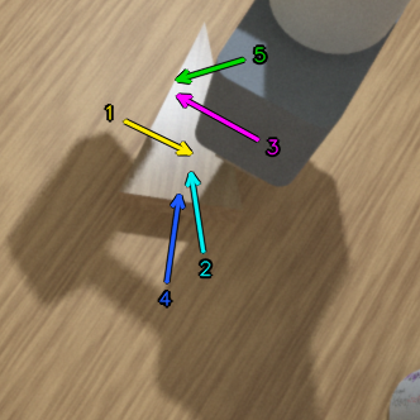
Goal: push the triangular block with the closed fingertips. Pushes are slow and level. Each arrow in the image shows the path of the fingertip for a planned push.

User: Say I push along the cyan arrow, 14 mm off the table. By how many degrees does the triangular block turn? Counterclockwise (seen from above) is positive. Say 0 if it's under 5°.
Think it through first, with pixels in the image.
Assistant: The push goes from (203, 251) to (191, 174).
In the image, it goes mostly up.
The center of mass is at (186, 146).
The push's line passes through the center of mass.
Pushing up, through the center of mass, slides it with almost no turn.
Answer: 0
